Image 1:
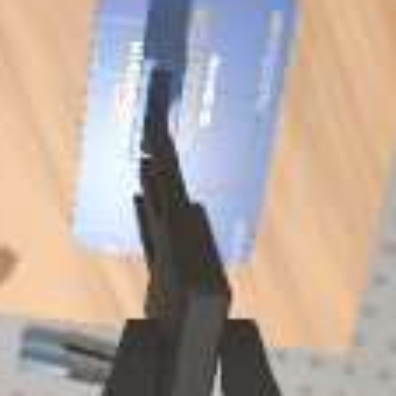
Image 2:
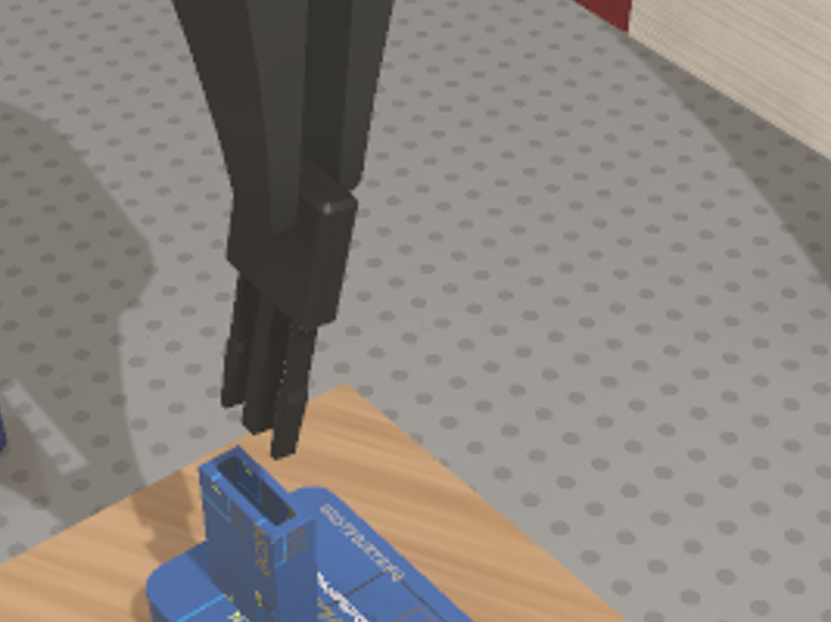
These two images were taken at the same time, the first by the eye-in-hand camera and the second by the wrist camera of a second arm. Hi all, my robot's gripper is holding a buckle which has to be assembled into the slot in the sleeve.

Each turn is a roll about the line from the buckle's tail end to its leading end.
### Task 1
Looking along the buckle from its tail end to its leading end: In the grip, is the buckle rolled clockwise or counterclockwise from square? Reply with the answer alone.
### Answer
clockwise
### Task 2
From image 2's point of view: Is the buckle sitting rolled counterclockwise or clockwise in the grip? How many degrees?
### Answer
clockwise, 9°
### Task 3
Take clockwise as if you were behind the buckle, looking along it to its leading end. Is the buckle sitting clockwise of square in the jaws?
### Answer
yes
